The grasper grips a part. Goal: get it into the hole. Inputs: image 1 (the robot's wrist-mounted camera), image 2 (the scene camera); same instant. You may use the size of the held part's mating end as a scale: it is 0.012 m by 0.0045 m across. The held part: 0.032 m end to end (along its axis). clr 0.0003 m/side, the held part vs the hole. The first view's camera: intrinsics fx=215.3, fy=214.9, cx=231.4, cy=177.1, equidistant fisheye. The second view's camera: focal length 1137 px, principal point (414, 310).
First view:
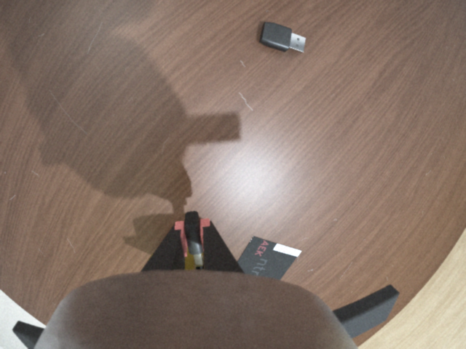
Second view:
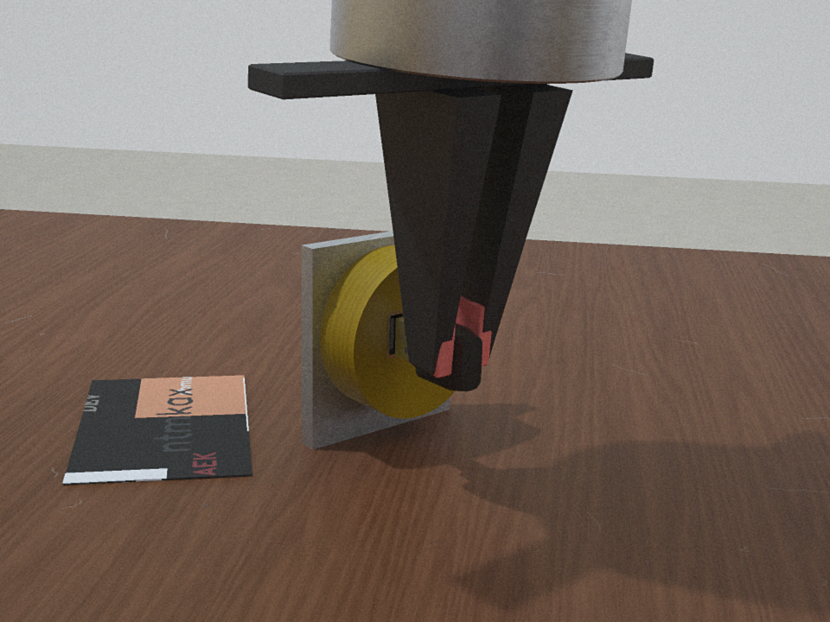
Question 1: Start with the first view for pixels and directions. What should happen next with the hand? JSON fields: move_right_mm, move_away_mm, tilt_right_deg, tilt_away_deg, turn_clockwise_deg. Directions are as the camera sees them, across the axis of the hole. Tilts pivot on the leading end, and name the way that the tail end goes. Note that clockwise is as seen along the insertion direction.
{"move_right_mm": 0.1, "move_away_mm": 0.0, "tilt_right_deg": 0, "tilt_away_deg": 0, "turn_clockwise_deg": 0}
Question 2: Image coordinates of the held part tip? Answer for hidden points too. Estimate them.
(199, 260)
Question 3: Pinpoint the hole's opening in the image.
(199, 263)
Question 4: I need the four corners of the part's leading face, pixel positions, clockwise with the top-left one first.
(195, 255), (202, 254), (203, 266), (195, 267)
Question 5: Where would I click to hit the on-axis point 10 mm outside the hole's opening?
(197, 251)
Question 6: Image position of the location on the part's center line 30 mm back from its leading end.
(191, 220)
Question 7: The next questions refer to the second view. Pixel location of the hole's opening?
(395, 334)
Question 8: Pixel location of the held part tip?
(400, 335)
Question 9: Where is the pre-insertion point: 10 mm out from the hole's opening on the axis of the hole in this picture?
(417, 342)
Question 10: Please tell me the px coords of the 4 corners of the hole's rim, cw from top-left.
(389, 315), (402, 313), (401, 352), (389, 355)
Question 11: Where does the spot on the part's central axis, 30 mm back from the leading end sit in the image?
(467, 362)
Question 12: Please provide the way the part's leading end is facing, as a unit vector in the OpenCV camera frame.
[-0.64, -0.24, 0.73]
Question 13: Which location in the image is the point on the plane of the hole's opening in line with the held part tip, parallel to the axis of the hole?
(396, 334)
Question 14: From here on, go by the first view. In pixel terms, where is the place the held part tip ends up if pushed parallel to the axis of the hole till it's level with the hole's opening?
(199, 263)
